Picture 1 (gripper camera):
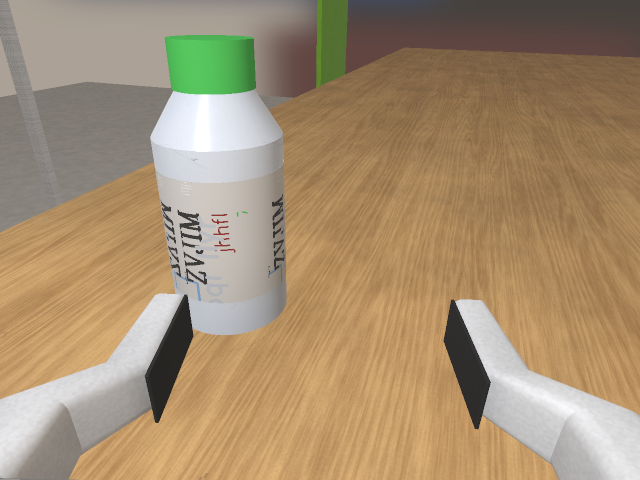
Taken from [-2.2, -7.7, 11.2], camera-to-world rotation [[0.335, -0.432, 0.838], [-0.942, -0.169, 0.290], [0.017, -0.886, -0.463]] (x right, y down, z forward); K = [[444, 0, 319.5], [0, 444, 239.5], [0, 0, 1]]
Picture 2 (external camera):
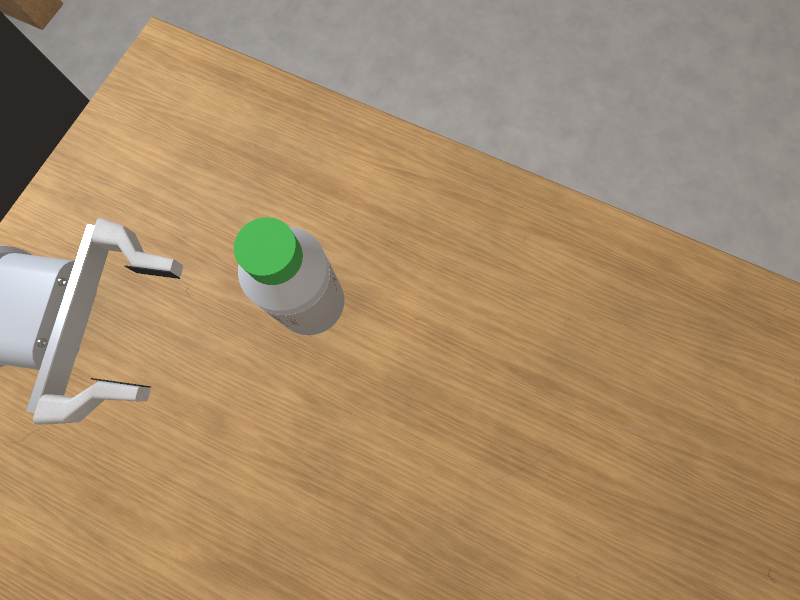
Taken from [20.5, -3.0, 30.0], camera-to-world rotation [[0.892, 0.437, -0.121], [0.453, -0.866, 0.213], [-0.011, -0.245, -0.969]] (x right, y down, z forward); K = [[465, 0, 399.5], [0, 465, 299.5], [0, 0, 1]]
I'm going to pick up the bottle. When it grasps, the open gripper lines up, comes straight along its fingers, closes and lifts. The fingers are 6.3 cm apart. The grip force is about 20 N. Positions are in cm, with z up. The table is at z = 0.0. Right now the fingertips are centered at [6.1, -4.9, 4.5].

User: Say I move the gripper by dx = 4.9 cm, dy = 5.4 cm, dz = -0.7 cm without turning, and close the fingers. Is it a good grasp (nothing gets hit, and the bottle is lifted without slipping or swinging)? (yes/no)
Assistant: yes
